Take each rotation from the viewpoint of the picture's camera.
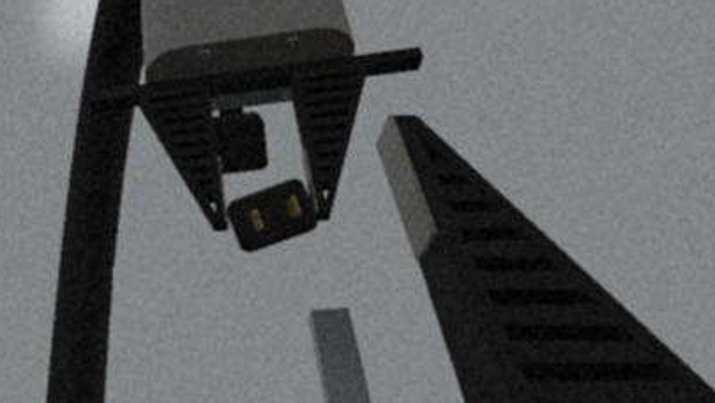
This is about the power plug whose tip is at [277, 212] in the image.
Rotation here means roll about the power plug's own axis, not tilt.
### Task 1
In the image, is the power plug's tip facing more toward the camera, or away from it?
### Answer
Toward
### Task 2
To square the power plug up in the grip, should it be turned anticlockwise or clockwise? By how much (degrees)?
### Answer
14° clockwise
